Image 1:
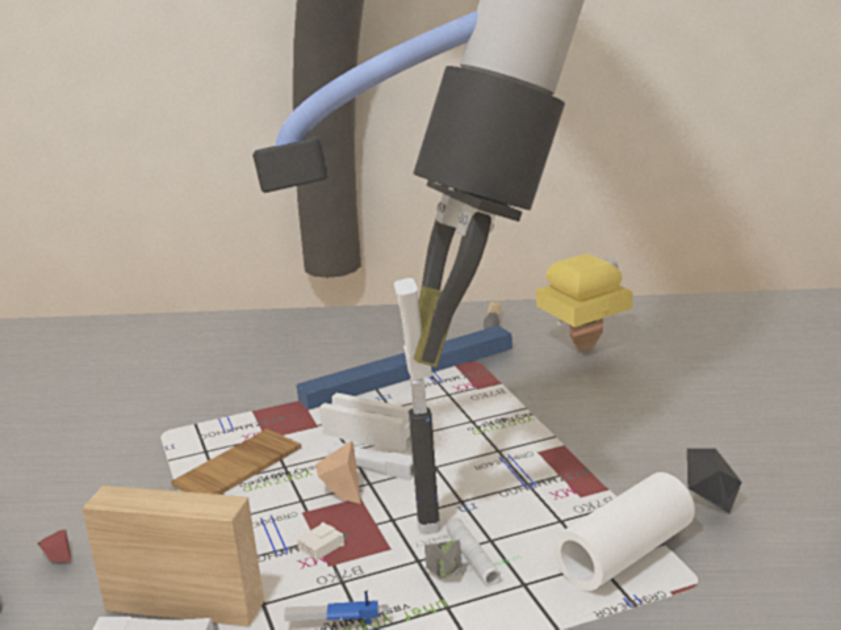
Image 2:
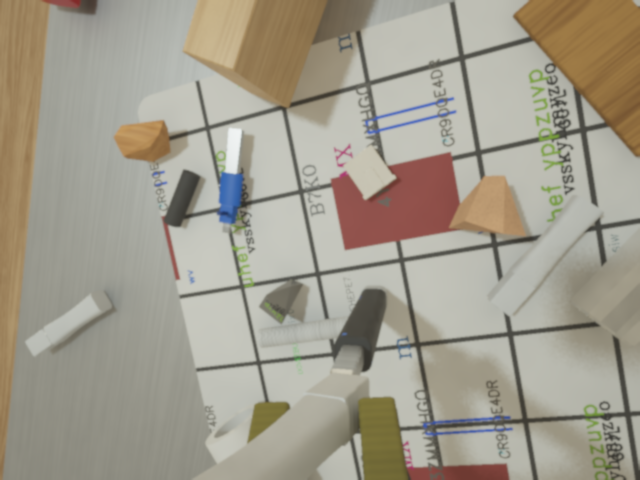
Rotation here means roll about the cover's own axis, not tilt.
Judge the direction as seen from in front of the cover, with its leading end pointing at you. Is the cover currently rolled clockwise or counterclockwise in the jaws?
counterclockwise
